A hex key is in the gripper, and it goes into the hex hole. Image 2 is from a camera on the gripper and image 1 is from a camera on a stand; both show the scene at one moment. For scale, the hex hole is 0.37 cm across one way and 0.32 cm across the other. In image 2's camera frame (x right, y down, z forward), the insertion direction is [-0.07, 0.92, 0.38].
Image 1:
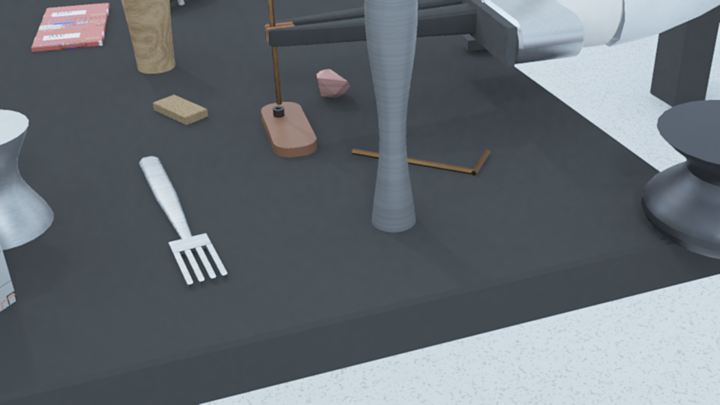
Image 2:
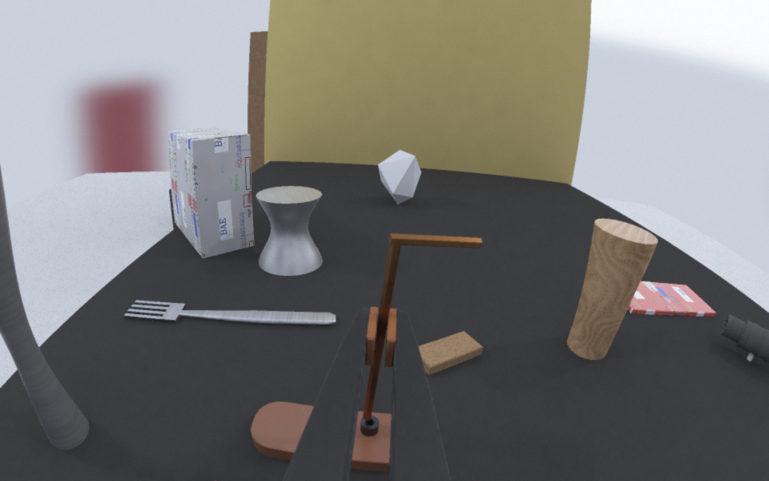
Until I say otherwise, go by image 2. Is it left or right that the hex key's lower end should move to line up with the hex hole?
right

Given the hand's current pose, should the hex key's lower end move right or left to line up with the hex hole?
right

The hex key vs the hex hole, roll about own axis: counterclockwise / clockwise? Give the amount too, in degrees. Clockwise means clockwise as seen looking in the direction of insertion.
Can't tell exactly from this view: probably between 16.0 deg clockwise and 21.0 deg counterclockwise. I'd look again from closer, or from another side.

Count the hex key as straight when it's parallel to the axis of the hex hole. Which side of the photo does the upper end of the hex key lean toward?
The right.

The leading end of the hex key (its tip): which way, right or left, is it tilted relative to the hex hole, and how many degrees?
Left, 3.6°

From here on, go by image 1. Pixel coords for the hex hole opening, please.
(278, 108)

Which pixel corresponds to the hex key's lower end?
(279, 104)

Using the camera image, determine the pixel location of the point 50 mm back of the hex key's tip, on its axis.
(272, 24)

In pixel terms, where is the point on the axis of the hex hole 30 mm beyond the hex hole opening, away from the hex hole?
(274, 62)

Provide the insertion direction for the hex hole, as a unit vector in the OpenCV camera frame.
[0.03, 0.86, 0.51]

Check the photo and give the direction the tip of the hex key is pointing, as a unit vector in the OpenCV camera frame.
[0.04, 0.89, 0.45]

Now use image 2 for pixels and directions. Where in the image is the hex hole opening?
(369, 421)

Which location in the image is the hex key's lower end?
(366, 417)

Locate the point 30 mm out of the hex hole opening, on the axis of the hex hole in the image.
(374, 365)

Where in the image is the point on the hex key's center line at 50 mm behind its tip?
(384, 311)

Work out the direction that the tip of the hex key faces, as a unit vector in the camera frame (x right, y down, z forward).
[-0.13, 0.91, 0.39]

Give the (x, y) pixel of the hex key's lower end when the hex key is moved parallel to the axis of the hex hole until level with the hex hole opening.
(366, 422)

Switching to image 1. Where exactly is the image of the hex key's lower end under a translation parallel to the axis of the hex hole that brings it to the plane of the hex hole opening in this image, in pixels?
(279, 108)

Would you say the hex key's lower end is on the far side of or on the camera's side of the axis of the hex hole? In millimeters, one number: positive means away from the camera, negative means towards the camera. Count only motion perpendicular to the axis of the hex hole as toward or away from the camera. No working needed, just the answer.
-1

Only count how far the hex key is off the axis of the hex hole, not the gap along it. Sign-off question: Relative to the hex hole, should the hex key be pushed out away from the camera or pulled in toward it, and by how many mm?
Out away from the camera, 1 mm
